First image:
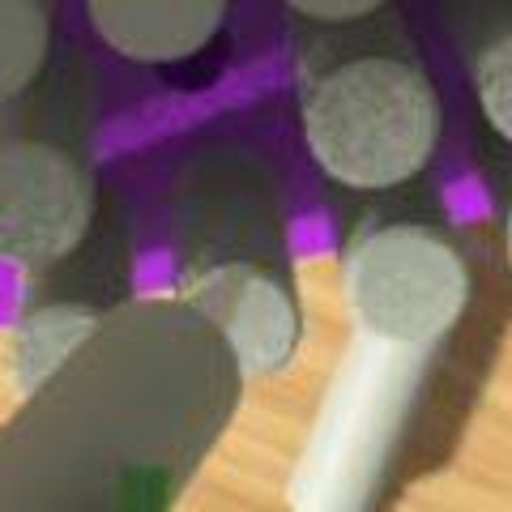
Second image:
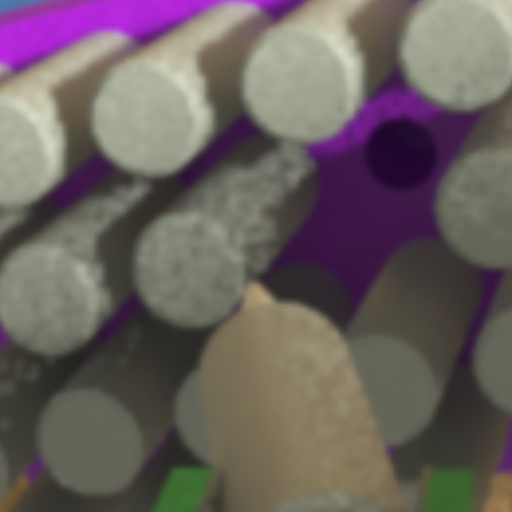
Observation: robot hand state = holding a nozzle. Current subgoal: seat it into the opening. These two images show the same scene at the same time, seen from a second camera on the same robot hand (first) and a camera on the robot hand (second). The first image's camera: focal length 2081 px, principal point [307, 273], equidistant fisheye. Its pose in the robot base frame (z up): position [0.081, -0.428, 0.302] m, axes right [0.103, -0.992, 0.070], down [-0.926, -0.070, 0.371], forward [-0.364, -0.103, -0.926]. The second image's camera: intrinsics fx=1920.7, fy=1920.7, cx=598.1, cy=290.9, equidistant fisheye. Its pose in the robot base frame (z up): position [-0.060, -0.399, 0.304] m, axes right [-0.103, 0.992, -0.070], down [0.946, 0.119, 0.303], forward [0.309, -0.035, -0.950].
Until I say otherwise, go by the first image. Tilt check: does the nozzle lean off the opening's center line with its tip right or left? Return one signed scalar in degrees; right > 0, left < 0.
18
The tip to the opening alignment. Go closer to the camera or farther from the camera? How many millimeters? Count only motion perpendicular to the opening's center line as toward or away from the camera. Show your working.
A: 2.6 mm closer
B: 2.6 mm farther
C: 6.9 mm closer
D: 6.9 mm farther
The first image: tip at [243, 273], opening at [191, 54]
The second image: tip at [254, 291], opening at [400, 154]
Let g be the gap along the axis, d the offset away from the first image's camera, and s the offset to the right in the first image
s ≈ 3.6 mm
In the first image it looks 21.5 mm out along the axis: 0.27 g + 0.96 d - 0.02 s = 21.5
In the second image it looks 20.9 mm out along the axis: 0.29 g - 0.73 d + 0.62 s = 20.9
Solving: g = 70.8 mm, d = 2.6 mm
Answer: A
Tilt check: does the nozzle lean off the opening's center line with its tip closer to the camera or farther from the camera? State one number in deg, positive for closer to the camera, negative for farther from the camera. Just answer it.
-2
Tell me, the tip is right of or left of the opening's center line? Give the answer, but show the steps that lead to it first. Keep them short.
Tip at [243, 273], opening at [191, 54]
Gap along the axis ≈ 70.9 mm
Pushed straight in, it lands at [221, 69]
Its miss has a component of 28.0 px right
Scale that way ≈ 7.75 px/mm
Offset = 28.0 / 7.75 = 3.6 mm
Answer: Right
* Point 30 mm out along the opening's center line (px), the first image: [196, 125]
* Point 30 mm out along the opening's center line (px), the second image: [360, 209]
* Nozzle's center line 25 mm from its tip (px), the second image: [275, 373]
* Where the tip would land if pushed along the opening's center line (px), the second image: [374, 139]
